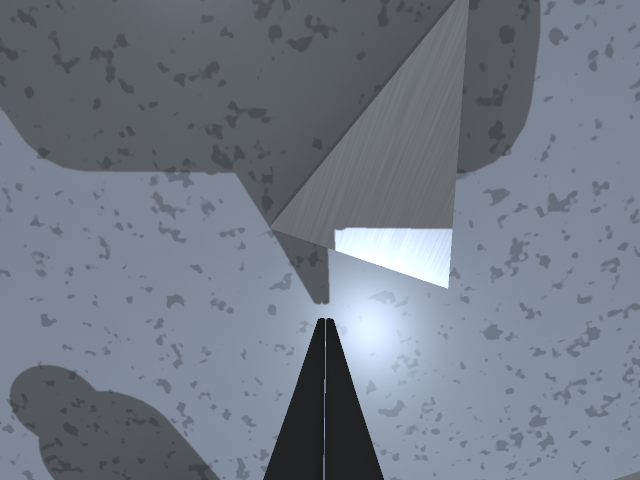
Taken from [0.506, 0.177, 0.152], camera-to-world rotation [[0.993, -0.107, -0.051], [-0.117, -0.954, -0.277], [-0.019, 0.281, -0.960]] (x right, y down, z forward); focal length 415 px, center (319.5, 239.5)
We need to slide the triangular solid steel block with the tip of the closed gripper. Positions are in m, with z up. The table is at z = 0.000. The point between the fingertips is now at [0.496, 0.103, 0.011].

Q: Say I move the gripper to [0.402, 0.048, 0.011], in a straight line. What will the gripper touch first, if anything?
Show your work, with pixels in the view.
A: Path of the gripper's tip: [325, 324] to [120, 461]
Height above the table: 0.011 m to 0.011 m
Nothing is in the way.
Answer: Nothing
